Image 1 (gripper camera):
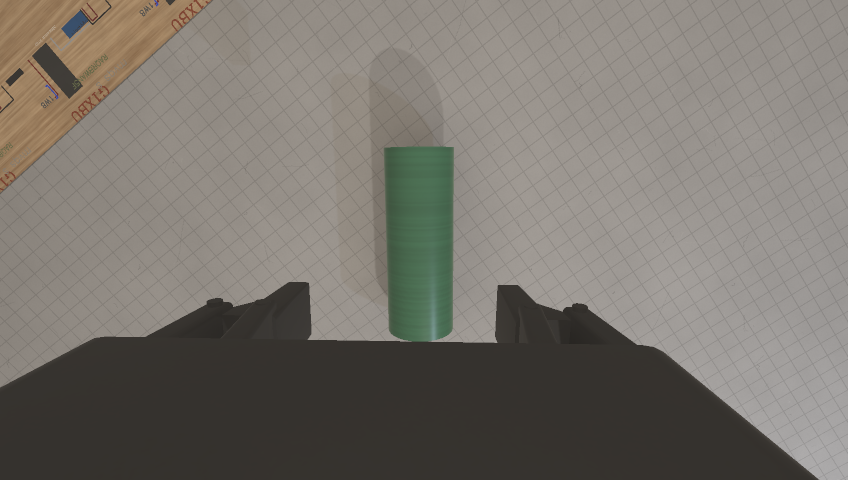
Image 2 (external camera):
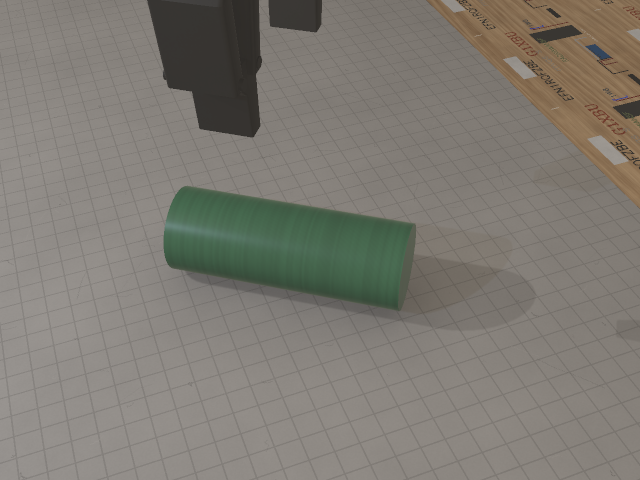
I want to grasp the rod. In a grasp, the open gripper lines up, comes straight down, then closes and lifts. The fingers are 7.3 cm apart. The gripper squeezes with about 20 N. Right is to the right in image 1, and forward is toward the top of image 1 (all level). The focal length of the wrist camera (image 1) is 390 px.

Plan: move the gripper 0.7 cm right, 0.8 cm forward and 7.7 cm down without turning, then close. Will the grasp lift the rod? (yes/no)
no

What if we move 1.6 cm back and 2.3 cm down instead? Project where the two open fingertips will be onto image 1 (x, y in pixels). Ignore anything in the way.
(327, 323) and (486, 325)

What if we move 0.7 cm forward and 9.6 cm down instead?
(355, 241) and (471, 243)

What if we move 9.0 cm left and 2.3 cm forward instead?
(75, 251) and (264, 253)

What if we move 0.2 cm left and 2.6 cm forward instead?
(301, 244) and (493, 246)

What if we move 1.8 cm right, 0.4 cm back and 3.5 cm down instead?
(369, 289) and (521, 291)

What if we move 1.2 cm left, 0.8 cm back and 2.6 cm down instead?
(301, 304) and (459, 307)

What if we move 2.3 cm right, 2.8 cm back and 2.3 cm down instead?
(377, 346) and (535, 349)
